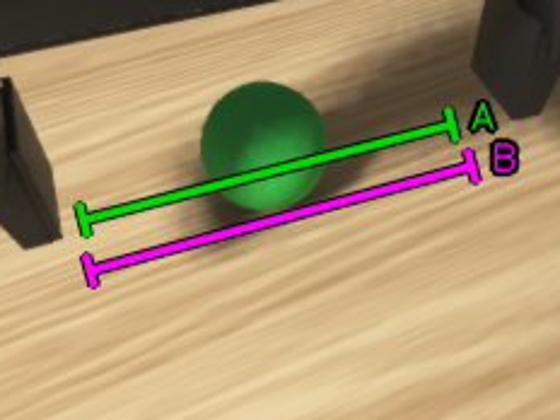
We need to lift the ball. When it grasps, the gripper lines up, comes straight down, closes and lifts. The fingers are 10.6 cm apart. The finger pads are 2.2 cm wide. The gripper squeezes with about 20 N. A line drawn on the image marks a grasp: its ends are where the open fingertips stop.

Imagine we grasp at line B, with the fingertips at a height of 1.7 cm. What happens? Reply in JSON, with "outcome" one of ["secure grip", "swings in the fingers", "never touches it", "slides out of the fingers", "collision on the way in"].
{"outcome": "slides out of the fingers"}
